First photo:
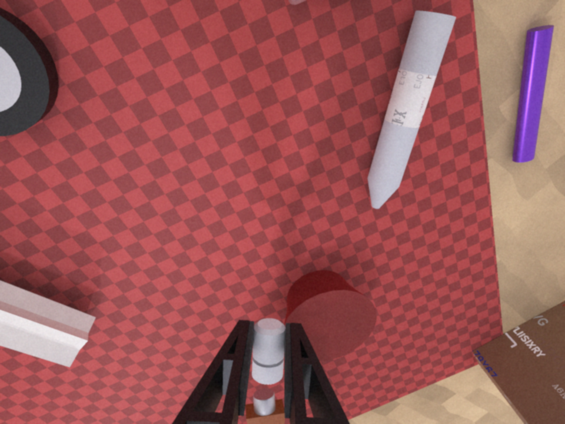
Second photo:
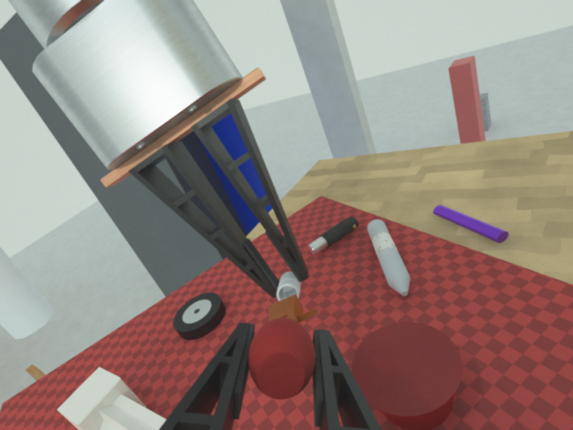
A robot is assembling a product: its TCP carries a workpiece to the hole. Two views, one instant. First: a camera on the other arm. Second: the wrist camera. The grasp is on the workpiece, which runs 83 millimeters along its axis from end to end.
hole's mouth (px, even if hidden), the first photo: (267, 375)
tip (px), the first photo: (263, 393)
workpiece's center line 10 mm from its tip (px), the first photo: (265, 415)
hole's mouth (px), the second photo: (287, 294)
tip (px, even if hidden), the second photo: (286, 305)
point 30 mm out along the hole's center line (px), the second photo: (283, 317)
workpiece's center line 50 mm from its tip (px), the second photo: (283, 338)
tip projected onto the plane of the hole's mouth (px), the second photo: (287, 298)
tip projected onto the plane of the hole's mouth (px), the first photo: (264, 372)
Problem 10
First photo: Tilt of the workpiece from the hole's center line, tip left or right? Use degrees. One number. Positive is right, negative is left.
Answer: -7
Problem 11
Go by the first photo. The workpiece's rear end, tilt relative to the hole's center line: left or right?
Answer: right
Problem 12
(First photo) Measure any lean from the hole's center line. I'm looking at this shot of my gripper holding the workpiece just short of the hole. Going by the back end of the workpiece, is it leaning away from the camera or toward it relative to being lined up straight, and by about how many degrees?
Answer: Toward the camera, 5°
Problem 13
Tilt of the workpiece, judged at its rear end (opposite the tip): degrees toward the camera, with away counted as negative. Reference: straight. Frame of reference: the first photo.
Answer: 5°
